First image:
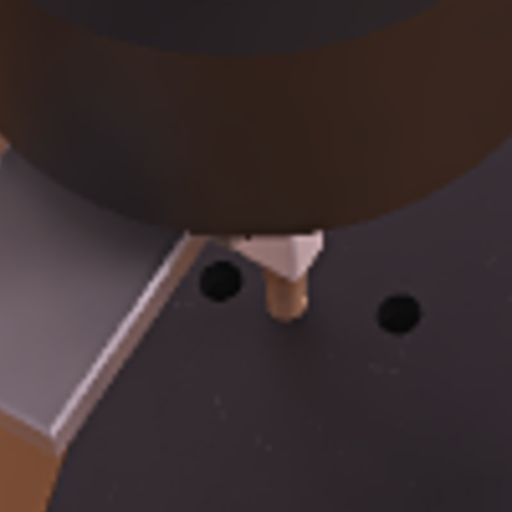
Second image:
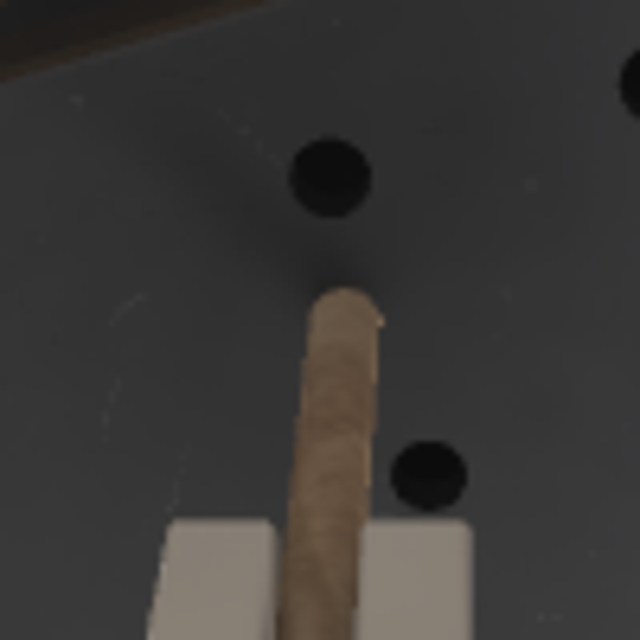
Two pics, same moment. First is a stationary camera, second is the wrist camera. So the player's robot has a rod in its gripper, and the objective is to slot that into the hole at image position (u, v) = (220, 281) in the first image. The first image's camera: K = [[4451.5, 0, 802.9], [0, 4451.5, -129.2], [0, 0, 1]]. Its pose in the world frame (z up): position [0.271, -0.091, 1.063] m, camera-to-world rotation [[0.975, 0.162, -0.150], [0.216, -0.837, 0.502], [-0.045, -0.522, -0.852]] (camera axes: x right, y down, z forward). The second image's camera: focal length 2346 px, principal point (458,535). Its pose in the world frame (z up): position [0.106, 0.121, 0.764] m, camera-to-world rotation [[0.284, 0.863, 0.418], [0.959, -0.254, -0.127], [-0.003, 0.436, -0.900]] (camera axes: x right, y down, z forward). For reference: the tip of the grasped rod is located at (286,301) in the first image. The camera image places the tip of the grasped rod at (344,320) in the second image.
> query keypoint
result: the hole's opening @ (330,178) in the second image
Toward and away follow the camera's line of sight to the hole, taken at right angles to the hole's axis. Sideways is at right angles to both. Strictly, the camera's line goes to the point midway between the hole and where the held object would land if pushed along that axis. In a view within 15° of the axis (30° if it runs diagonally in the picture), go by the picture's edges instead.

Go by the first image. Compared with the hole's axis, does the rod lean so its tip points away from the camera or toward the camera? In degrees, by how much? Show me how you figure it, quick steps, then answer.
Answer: Tip at (286,301)
10 mm back along its center line: (283,265)
If it were straight, that would be at (273,260)
The difference has a component of 7.5 px toward the camera
At about 8.32 px/mm, that's 7.5 / 8.32 = 0.9 mm
Its back end leans asin(0.9 / 10) = 5° that way, so its tip points away from the camera
Final answer: 5 deg away
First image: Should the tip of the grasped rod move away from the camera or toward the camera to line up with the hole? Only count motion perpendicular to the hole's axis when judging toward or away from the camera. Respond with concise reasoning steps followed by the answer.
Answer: The first image: tip at (286,301), hole at (220,281)
The second image: tip at (344,320), hole at (330,178)
Let g be the gap along the axis, d the offset away from the first image's camera, and s the offset to the right in the first image
s ≈ 6.0 mm
In the first image it looks -4.5 mm out along the axis: 0.47 g + 0.88 d - 0.01 s = -4.5
In the second image it looks 8.2 mm out along the axis: 0.3 g - 0.83 d + 0.47 s = 8.2
Solving: g = 1.6 mm, d = -5.9 mm
Final answer: away
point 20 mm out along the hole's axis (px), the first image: (190,197)
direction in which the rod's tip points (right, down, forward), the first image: [-0.06, 0.47, 0.88]
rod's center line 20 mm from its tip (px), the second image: (329,495)
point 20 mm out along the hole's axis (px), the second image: (309,294)
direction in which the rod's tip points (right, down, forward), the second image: [0.00, -0.54, 0.84]
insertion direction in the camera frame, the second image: [0.00, -0.44, 0.90]
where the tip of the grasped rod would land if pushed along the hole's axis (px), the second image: (346,311)
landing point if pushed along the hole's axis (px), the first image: (288,308)
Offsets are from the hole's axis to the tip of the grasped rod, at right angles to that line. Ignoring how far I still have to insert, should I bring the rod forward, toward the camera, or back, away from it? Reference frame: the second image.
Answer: I should bring it forward.
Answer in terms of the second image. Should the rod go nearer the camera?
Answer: Yes
